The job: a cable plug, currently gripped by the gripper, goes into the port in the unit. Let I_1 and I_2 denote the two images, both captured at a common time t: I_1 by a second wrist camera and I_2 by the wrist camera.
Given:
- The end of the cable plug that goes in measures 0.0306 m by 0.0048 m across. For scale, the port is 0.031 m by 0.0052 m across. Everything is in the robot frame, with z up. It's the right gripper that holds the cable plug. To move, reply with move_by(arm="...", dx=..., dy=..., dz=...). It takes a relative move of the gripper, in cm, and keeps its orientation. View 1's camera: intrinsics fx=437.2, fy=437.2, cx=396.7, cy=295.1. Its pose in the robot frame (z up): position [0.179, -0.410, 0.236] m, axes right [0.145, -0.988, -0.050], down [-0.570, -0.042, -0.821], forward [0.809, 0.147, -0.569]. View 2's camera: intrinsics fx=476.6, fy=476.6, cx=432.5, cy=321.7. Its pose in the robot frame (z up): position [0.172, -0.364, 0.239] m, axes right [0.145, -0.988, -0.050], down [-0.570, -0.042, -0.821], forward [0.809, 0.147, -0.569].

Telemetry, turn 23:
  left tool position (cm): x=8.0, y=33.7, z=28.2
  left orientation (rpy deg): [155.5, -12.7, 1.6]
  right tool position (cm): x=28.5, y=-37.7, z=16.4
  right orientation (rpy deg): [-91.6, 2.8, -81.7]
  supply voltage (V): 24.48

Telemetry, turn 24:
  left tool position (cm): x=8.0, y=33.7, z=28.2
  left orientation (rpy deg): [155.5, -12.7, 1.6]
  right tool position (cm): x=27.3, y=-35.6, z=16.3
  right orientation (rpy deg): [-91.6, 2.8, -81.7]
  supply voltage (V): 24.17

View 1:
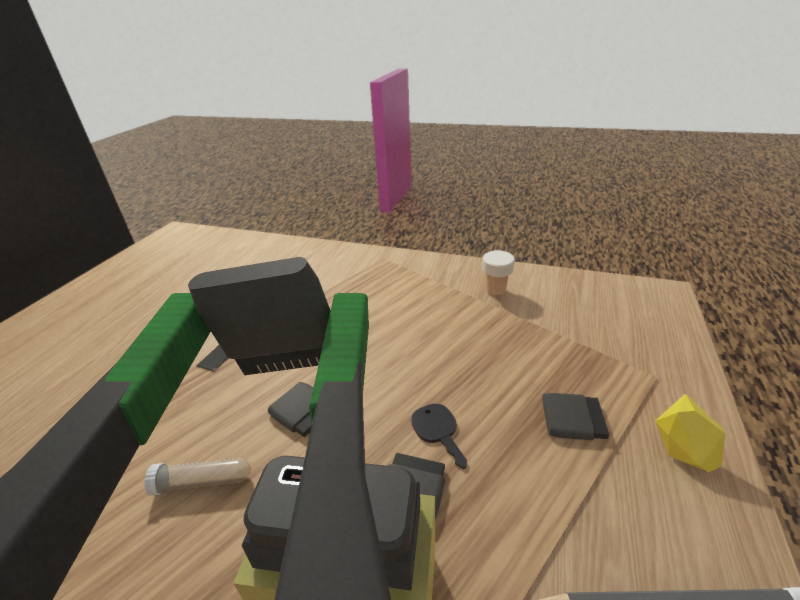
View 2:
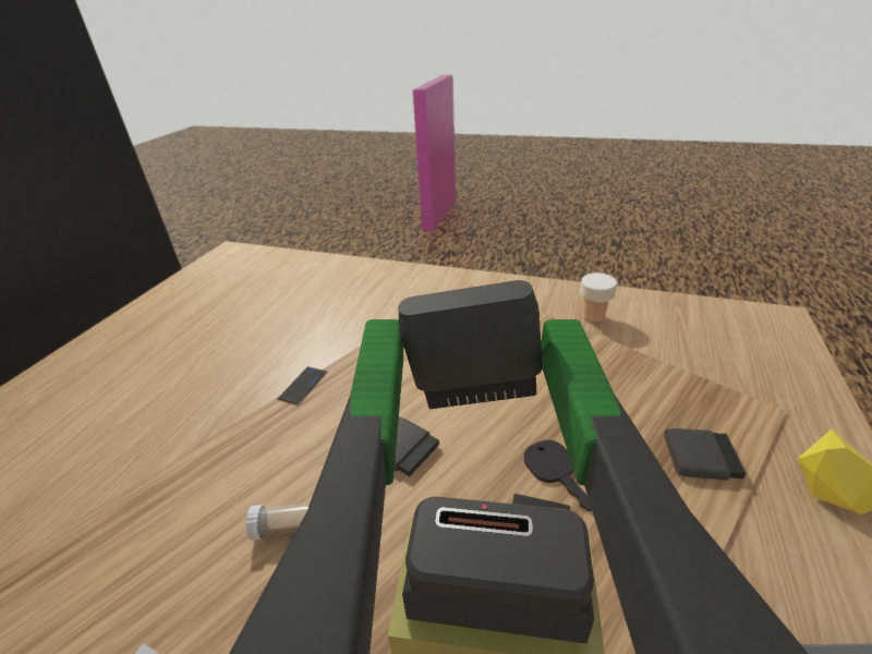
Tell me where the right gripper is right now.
x=27.3, y=-35.6, z=16.3
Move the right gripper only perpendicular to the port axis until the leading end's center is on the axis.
move_by(arm="right", dx=-0.2, dy=-0.1, dz=0.0)
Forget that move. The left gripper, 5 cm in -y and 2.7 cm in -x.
move_by(arm="left", dx=-2.7, dy=-5.0, dz=0.0)
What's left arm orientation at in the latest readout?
[155.5, -12.7, 1.6]
